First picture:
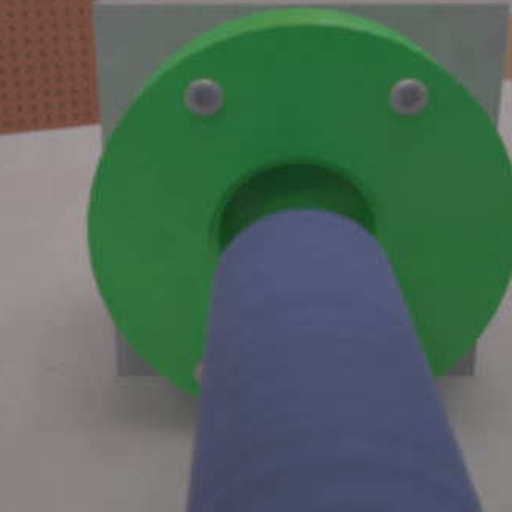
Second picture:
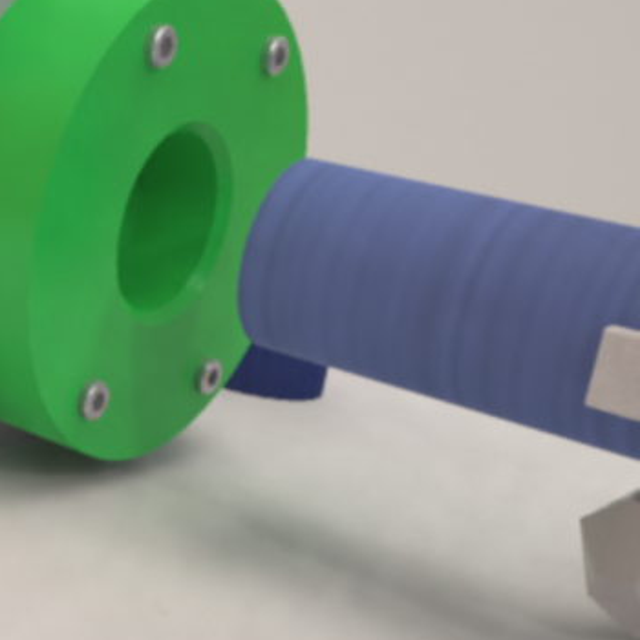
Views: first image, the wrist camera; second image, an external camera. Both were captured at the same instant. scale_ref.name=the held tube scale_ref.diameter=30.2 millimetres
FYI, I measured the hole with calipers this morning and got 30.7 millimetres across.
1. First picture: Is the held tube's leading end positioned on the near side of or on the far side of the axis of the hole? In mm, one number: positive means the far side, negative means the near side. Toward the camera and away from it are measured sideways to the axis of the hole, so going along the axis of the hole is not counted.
0.0

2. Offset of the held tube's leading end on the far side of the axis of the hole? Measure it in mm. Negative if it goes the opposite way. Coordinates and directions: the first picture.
0.0

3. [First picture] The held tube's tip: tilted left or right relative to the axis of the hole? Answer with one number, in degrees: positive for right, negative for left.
-1
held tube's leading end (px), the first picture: (303, 293)
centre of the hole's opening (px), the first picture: (297, 242)
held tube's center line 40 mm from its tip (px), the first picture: (324, 469)
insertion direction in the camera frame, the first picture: [0.00, -0.30, 0.96]
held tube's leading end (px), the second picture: (287, 253)
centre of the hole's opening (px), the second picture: (177, 224)
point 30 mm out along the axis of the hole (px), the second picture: (349, 269)
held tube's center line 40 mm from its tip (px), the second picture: (553, 321)
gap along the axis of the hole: 19.8 mm
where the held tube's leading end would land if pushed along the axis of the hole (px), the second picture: (177, 224)
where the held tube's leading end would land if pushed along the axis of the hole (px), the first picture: (297, 242)
